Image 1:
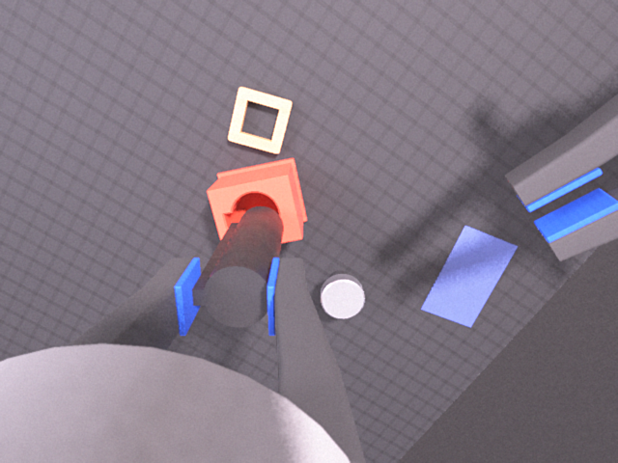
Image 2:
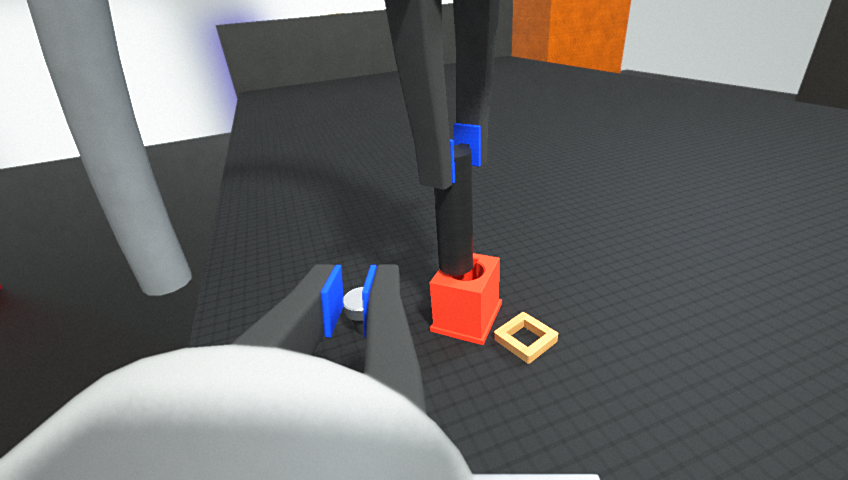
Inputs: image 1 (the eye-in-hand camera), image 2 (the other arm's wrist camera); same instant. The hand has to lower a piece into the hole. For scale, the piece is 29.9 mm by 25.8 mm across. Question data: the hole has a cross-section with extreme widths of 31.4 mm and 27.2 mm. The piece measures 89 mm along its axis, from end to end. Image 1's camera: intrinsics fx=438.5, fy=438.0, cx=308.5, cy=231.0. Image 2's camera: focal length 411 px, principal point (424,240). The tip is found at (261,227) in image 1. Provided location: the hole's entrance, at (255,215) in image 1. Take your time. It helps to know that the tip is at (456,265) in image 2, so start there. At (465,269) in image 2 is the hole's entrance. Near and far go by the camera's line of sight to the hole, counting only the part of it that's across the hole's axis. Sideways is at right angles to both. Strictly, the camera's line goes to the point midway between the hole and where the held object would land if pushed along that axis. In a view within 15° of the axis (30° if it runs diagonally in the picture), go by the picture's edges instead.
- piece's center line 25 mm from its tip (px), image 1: (256,242)
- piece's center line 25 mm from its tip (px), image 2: (454,236)
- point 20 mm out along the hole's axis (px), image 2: (465,246)
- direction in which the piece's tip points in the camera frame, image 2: [0.07, 0.86, 0.51]
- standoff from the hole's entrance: 3.7 mm
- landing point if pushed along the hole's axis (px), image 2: (456,269)
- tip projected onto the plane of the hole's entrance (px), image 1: (262,225)

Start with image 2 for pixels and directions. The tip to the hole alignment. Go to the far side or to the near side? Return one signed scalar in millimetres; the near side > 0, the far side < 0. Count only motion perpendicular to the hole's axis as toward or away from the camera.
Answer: 0.3

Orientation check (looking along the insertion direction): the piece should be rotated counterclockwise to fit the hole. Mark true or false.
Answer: True

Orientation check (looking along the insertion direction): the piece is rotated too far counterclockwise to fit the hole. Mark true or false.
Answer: False

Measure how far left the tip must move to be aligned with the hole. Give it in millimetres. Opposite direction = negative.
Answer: -7.2

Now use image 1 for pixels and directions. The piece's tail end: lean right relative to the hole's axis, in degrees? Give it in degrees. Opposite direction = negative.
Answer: 0
